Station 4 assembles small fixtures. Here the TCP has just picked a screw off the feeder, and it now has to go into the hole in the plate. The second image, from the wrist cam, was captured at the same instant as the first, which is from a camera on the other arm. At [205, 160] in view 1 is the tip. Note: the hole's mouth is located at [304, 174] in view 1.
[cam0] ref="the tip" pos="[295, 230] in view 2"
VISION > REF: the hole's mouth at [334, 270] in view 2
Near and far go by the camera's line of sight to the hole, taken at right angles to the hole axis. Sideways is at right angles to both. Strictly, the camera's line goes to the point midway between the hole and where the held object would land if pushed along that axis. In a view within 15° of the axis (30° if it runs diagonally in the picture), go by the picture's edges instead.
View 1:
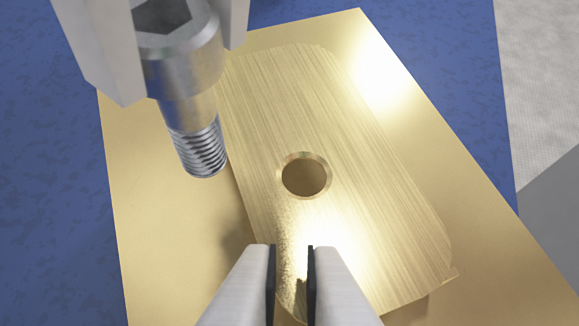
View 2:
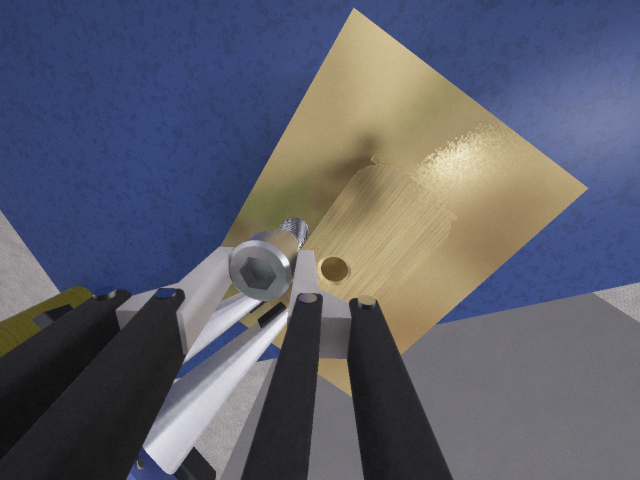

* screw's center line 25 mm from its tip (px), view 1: [190, 113]
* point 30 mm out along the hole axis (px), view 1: [311, 126]
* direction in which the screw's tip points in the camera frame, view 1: [-0.03, 0.54, 0.84]
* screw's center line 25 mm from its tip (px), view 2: [283, 244]
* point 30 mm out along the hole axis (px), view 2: [327, 295]
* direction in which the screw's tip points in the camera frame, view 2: [0.16, -0.31, 0.94]
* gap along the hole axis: 10.7 mm
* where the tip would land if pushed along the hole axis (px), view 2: [300, 225]
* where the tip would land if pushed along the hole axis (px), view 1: [209, 175]
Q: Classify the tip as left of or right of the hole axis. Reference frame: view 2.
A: left
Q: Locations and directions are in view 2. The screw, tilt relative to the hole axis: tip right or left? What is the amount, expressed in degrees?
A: 0.4° left
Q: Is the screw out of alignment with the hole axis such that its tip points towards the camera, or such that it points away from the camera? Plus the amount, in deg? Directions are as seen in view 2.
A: 1.0° away
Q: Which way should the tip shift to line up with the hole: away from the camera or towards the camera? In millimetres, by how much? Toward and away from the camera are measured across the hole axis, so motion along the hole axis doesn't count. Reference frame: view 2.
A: 17.1 mm away
